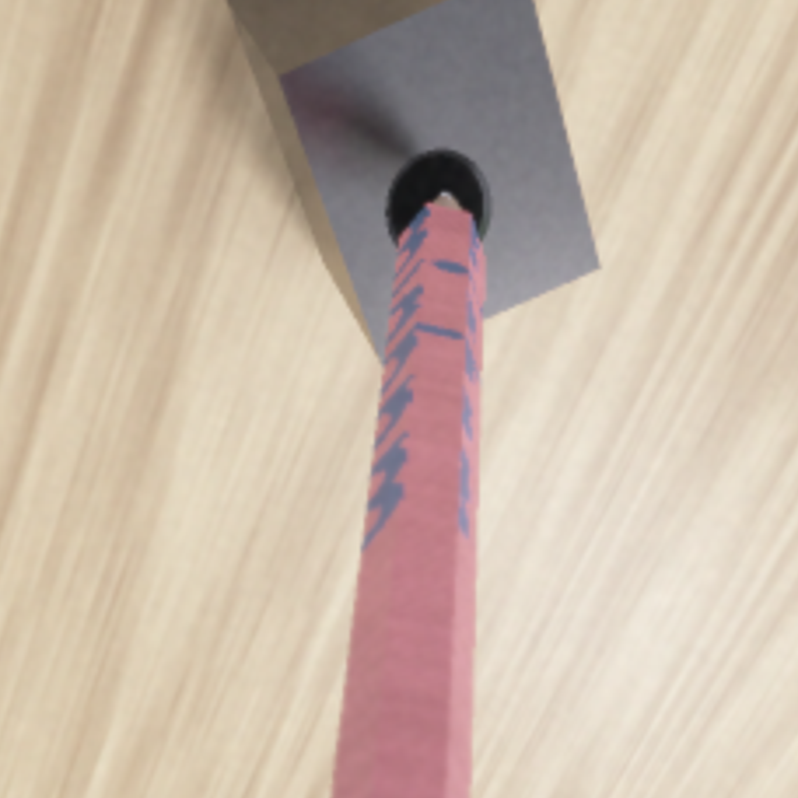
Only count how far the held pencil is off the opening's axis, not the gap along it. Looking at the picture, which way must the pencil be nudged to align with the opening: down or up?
Down
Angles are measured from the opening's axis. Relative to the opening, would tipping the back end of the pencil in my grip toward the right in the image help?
Yes
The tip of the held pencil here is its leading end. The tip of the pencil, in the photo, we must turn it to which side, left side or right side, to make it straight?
left
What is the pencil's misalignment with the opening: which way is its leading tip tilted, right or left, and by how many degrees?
Right, 15 degrees
